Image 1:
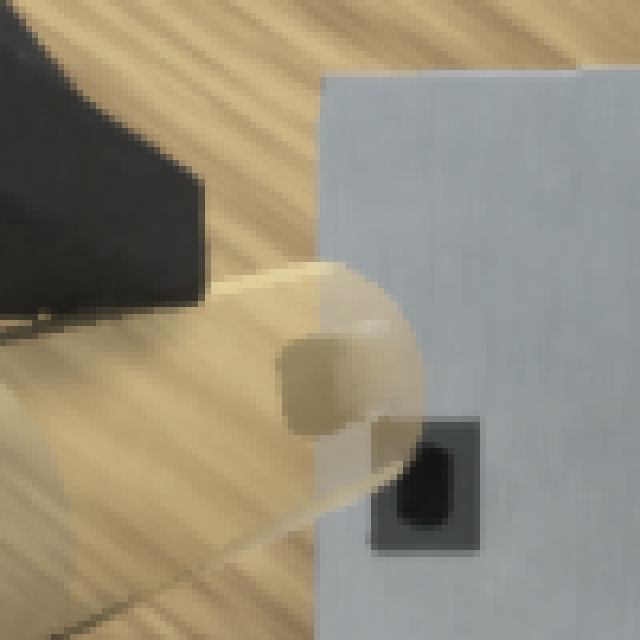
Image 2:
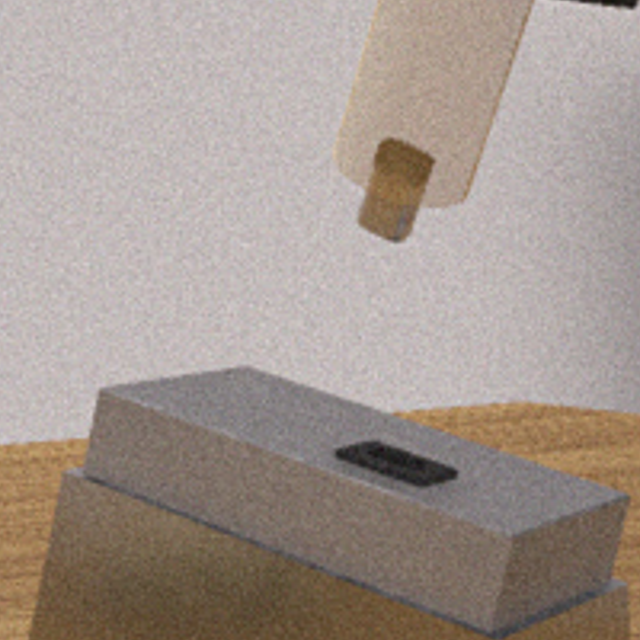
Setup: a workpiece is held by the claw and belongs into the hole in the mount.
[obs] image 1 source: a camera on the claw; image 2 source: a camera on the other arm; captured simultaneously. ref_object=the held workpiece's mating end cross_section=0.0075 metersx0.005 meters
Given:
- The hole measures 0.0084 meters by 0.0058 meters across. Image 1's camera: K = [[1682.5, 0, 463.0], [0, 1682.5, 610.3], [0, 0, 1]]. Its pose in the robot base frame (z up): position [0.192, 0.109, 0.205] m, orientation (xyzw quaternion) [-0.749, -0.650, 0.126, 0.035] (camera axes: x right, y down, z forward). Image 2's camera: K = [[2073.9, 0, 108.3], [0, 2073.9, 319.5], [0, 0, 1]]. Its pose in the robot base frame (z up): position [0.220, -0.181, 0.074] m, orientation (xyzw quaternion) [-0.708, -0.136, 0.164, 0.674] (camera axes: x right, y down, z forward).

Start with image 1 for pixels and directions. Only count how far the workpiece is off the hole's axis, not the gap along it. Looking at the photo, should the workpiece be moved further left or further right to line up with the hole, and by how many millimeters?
Further left, 1.3 mm
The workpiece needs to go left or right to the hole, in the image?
Left
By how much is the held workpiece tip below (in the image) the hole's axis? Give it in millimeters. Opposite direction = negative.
-10.1
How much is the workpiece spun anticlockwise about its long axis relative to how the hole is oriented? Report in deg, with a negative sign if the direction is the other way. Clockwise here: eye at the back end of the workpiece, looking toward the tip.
4
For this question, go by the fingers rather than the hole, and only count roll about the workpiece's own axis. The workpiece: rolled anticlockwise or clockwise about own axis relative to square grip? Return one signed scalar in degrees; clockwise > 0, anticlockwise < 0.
2
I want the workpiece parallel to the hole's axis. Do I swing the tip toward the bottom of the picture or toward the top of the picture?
down
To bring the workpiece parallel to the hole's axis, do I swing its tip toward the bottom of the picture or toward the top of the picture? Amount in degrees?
down, 13°
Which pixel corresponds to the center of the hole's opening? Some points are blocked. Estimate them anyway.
[423, 486]
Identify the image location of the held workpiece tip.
[375, 365]
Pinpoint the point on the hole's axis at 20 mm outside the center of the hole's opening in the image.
[383, 486]
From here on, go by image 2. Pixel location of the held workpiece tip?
[382, 228]
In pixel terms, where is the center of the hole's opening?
[397, 458]
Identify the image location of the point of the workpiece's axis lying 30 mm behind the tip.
[446, 28]
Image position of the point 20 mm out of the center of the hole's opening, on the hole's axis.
[429, 315]
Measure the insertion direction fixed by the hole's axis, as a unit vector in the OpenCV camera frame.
[-0.19, 0.96, 0.20]
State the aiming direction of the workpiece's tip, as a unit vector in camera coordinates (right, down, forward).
[-0.20, 0.83, 0.52]
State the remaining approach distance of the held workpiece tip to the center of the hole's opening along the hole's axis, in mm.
29.3 mm
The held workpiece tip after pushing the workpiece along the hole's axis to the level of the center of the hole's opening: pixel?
[337, 435]
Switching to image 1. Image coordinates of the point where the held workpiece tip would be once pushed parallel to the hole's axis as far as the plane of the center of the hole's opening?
[435, 386]
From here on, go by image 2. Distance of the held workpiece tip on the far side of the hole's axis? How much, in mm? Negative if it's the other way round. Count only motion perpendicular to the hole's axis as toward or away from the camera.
5.4
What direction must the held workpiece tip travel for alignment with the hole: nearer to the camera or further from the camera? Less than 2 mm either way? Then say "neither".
nearer
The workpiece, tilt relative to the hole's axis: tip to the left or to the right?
left
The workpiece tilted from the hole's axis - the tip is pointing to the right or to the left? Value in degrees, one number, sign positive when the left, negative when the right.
5
